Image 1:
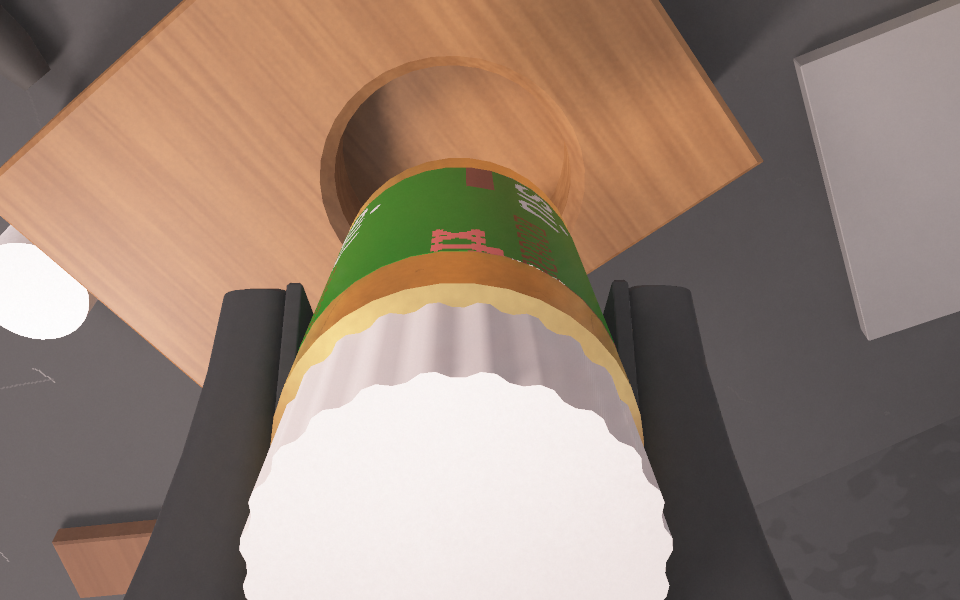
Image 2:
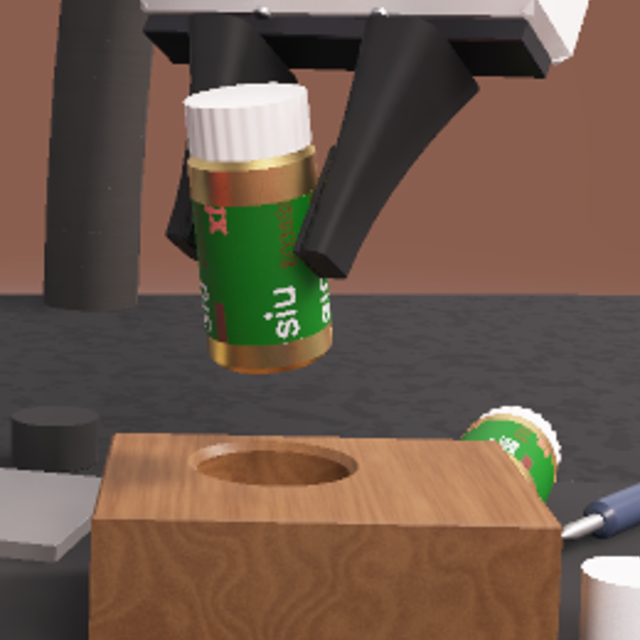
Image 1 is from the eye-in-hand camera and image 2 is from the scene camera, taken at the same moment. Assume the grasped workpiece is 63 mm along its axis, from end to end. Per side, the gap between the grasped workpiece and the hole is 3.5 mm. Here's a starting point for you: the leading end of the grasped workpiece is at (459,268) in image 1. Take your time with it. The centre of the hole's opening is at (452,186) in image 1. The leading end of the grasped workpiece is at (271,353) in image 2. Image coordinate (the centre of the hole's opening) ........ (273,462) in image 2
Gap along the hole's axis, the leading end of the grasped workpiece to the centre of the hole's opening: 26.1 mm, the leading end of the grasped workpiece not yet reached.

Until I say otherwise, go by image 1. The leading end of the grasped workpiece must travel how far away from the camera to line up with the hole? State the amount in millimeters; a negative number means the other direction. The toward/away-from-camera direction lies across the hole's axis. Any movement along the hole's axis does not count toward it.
1
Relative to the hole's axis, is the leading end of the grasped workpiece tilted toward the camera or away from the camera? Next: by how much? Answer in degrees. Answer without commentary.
Away, 12 deg
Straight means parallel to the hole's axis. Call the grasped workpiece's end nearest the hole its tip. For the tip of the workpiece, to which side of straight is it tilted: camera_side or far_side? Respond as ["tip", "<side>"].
["tip", "far_side"]
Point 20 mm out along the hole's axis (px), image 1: (450,249)
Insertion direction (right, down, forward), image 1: [-0.01, -0.53, 0.85]
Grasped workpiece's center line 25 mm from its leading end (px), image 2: (261,252)
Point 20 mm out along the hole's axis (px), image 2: (276,379)
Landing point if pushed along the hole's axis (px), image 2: (267,461)
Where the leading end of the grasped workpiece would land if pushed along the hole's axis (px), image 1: (460,183)
